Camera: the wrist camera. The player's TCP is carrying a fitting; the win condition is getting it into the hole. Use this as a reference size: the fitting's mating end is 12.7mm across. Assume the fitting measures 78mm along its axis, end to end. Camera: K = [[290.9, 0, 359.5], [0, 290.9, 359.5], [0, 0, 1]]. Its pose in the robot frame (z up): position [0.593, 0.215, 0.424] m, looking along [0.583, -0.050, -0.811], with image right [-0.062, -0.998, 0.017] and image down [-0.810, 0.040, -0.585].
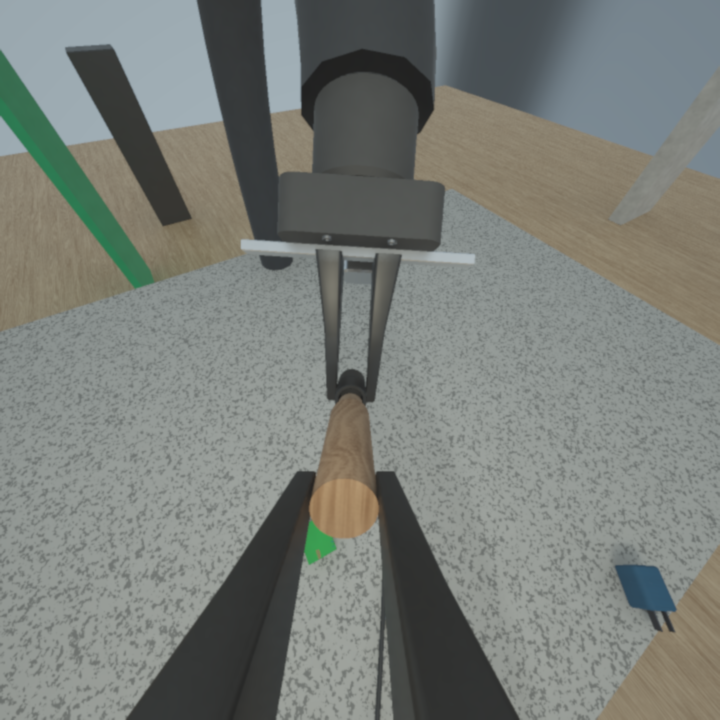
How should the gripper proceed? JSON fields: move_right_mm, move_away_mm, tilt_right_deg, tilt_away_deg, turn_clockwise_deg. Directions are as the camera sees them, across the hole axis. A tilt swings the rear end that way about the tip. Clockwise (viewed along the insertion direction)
{"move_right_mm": 0.0, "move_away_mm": 0.0, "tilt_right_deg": 0, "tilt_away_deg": 0, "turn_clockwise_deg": 0}

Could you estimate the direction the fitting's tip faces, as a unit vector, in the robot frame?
[0.74, -0.05, -0.67]
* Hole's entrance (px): (350,400)
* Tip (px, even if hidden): (350,404)
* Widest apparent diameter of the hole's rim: 25 px
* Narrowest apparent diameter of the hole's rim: 23 px
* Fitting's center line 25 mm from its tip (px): (349,424)
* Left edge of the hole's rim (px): (338,399)
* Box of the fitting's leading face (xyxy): [339, 393, 361, 415]
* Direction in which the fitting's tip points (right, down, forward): [-0.01, -0.21, 0.98]
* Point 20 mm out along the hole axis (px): (349,414)
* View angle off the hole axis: 20°
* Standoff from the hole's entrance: 6.1 mm
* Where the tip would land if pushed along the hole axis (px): (350,400)
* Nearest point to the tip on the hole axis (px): (350,404)
